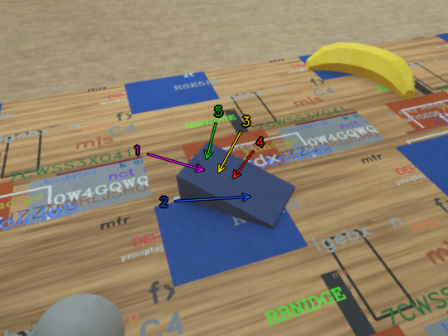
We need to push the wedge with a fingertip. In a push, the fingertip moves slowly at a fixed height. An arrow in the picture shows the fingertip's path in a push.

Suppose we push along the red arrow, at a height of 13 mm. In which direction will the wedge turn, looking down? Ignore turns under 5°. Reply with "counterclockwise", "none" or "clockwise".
clockwise
